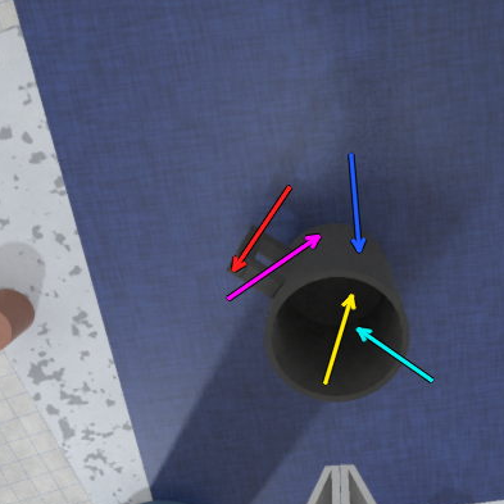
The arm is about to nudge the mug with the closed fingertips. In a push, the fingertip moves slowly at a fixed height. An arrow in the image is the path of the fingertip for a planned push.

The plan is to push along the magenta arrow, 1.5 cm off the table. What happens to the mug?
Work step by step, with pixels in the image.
The push goes from (228, 298) to (318, 236).
In the image, it goes mostly right.
The center of mass is at (326, 293). Projected to the push's height, it's at (326, 280).
The push's line passes above the center of mass.
Pushing right, above the center of mass, turns it clockwise.
Answer: It slides, and turns clockwise by about 35° (seen from above).
